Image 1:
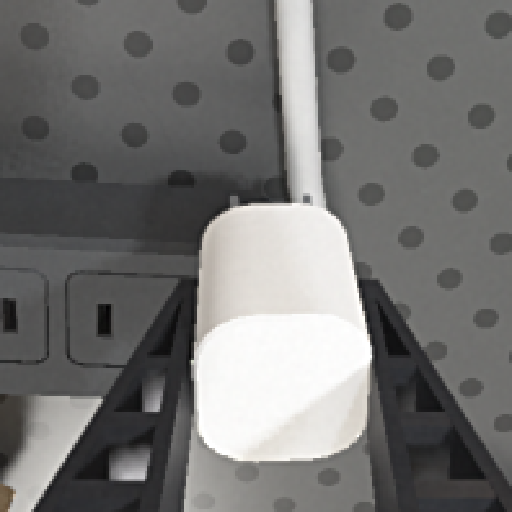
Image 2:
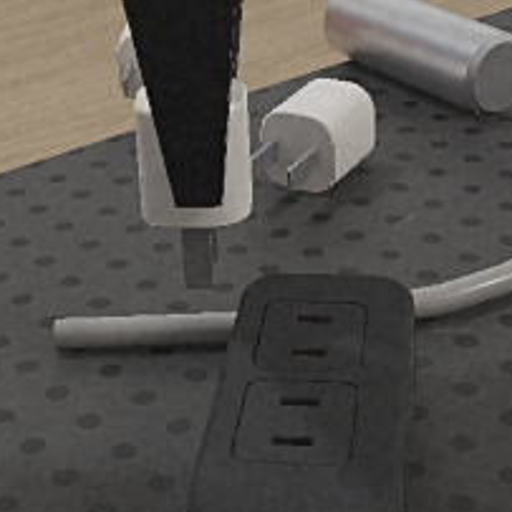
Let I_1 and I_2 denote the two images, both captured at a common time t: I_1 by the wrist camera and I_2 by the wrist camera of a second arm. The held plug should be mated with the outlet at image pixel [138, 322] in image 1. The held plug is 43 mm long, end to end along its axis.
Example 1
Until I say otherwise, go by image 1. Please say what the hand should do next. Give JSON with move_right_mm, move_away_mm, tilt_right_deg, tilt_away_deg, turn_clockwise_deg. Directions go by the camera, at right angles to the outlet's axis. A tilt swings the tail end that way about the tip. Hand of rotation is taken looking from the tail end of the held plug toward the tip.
{"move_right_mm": -21.6, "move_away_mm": 27.4, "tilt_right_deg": -2, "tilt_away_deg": 0, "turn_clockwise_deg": 4}
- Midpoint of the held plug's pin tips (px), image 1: x=270, y=209
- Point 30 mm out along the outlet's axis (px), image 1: x=110, y=456
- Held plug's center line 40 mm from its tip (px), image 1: x=282, y=377
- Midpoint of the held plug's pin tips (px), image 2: x=202, y=274
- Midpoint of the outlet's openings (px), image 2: x=311, y=334
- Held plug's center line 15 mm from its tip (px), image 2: x=198, y=213
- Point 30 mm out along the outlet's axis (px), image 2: x=306, y=202
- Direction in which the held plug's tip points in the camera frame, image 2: [0.07, 0.94, 0.33]
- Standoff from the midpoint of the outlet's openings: 0 mm
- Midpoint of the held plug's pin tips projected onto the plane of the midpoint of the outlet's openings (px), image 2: x=202, y=276
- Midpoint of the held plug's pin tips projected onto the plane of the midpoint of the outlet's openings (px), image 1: x=270, y=208

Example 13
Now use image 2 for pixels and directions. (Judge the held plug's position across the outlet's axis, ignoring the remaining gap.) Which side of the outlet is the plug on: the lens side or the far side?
the far side

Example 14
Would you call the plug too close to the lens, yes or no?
No
